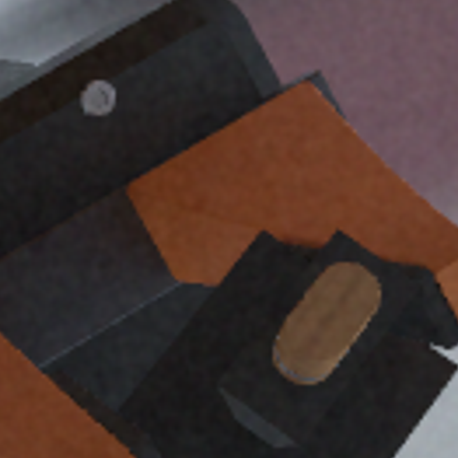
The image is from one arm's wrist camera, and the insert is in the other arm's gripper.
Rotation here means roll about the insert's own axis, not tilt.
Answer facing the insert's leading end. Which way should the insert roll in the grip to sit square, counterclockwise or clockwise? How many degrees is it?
Clockwise, 21°
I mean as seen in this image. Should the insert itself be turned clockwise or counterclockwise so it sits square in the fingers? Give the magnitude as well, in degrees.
Clockwise, 21°
